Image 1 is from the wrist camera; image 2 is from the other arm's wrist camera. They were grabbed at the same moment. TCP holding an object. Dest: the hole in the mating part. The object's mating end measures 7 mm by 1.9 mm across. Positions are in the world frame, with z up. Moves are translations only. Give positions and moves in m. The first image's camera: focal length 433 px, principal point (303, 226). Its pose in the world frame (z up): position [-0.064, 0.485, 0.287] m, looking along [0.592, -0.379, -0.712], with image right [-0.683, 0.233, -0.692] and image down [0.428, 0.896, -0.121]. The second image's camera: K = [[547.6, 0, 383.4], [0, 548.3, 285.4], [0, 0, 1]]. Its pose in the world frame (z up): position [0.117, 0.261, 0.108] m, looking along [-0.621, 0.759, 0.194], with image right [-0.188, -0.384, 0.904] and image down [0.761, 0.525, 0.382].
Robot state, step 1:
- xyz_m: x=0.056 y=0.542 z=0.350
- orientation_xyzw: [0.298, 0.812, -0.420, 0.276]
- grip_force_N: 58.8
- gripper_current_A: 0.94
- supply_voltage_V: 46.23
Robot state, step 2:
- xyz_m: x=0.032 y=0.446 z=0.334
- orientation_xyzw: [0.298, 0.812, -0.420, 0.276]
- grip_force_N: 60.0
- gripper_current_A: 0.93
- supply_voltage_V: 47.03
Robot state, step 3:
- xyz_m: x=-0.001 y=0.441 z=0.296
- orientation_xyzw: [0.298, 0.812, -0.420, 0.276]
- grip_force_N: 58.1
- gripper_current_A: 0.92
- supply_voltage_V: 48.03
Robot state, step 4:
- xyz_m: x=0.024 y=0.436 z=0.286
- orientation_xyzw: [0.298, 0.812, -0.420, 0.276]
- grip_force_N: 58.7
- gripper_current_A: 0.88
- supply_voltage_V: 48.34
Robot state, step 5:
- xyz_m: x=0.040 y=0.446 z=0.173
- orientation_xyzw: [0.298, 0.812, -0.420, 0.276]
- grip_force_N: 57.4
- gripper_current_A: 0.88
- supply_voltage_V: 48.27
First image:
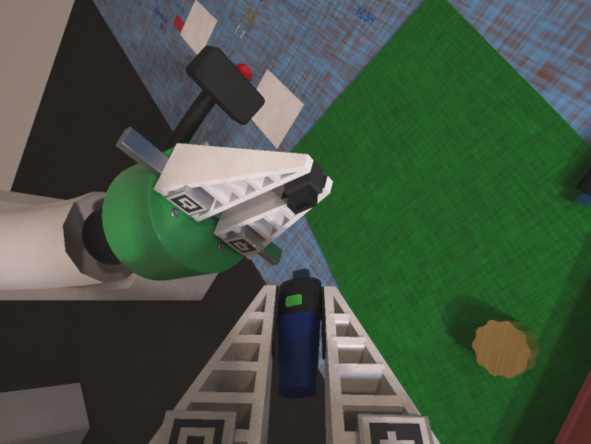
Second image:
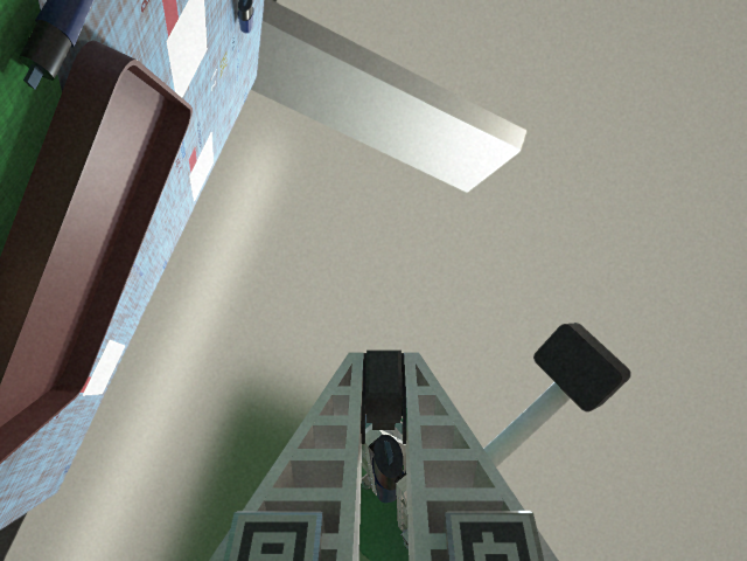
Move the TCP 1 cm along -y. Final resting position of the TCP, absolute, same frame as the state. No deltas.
x=0.040 y=0.436 z=0.173
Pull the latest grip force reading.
57.4 N
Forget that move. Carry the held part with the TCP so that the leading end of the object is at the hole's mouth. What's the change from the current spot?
x=0.003 y=-0.032 z=-0.015
